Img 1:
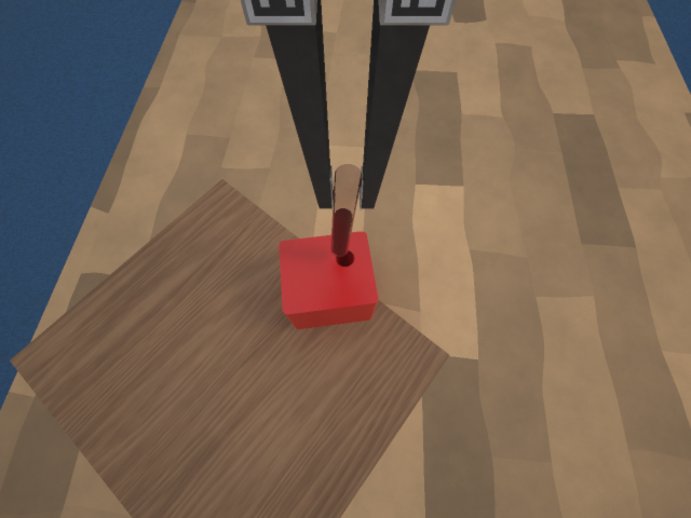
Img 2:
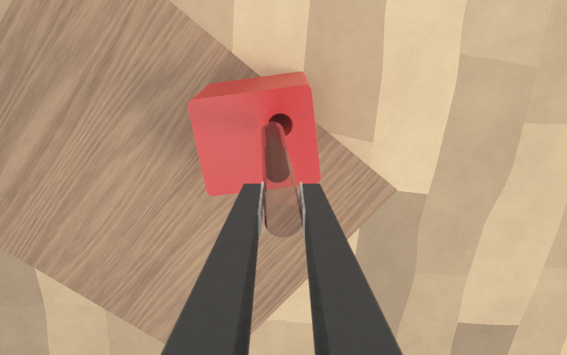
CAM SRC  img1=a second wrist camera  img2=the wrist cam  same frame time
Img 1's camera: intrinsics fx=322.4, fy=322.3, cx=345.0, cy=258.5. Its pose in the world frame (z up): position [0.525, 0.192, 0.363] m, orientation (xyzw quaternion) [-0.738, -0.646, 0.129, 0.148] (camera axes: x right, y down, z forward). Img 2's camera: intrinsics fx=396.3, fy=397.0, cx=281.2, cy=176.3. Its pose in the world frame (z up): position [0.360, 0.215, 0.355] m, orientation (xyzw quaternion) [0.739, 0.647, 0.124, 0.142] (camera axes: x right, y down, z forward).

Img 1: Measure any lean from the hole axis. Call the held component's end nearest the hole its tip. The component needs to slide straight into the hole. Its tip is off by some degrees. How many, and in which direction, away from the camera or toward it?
3 degrees, away from the camera.
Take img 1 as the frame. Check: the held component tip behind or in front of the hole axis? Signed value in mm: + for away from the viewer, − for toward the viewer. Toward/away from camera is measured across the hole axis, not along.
0
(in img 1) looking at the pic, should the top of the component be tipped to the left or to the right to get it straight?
left
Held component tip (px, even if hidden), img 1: (339, 249)
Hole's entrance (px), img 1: (345, 257)
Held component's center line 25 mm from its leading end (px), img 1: (340, 236)
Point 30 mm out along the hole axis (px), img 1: (345, 242)
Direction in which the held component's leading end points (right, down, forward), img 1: [-0.06, 0.34, 0.94]
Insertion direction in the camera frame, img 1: [0.00, 0.39, 0.92]
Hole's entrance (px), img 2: (280, 125)
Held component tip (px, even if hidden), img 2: (272, 132)
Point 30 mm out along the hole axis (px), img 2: (279, 139)
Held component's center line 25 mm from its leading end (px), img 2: (274, 147)
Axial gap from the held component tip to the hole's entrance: 17 mm
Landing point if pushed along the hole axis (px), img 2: (273, 125)
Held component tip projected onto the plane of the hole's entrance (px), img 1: (339, 257)
